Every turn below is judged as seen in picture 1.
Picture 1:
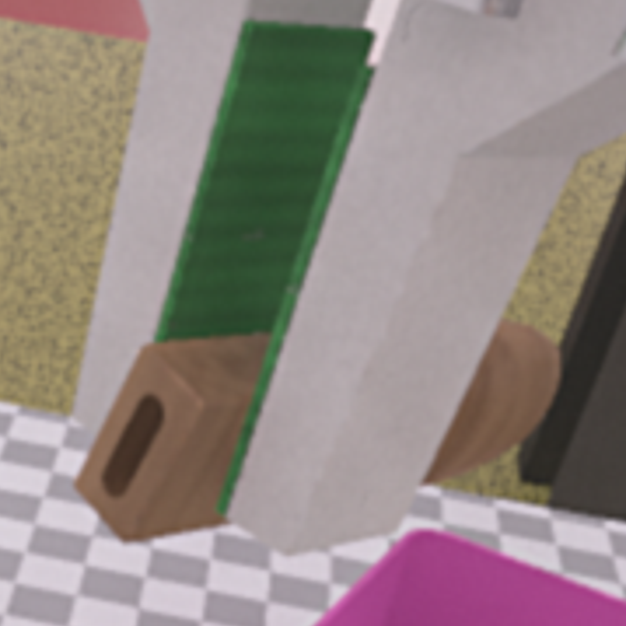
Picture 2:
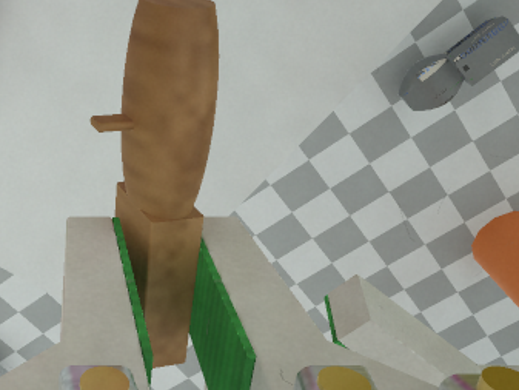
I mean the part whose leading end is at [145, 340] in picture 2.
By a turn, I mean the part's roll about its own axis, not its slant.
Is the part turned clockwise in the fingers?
Yes
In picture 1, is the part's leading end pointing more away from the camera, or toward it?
Toward
